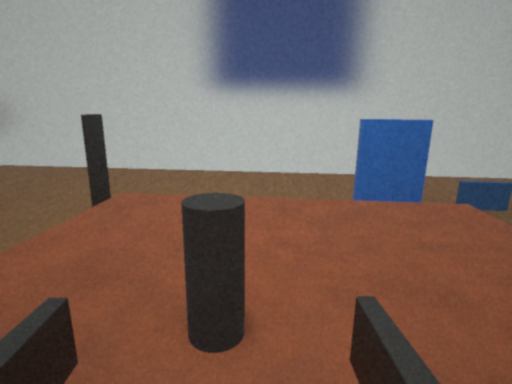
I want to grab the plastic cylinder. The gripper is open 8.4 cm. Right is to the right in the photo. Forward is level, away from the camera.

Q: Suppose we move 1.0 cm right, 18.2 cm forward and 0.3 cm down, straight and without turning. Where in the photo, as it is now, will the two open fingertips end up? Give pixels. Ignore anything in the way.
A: (204, 190) and (301, 190)

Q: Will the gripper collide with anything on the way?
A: Yes.

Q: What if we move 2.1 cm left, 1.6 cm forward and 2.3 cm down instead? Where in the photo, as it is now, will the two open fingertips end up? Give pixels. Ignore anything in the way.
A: (49, 355) and (278, 354)

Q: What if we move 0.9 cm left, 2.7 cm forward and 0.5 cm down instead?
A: (90, 295) and (306, 294)
